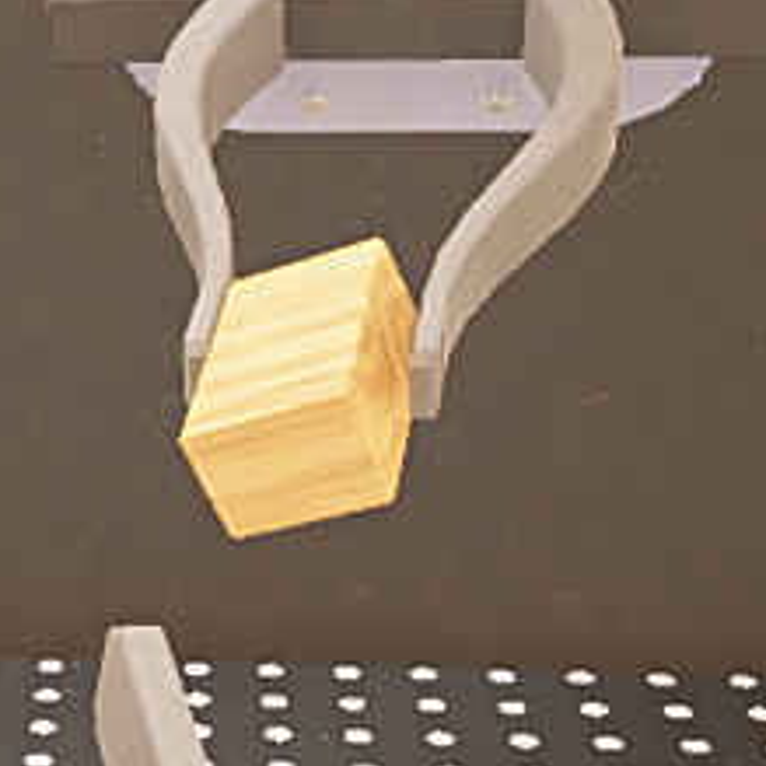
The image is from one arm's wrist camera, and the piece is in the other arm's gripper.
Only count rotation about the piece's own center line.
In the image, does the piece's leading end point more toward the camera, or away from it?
toward
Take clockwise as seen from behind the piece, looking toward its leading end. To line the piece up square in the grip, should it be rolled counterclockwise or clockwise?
counterclockwise
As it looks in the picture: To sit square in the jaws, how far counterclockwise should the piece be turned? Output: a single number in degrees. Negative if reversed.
-22
